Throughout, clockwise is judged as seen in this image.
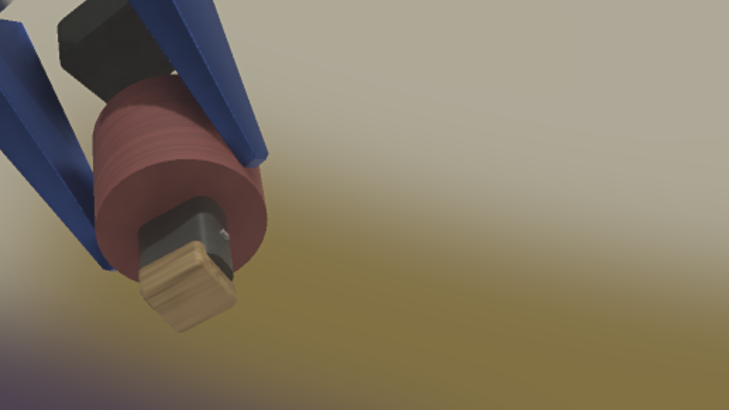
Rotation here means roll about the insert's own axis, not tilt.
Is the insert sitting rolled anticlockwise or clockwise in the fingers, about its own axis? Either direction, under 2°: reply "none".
clockwise
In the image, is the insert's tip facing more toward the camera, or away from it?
toward
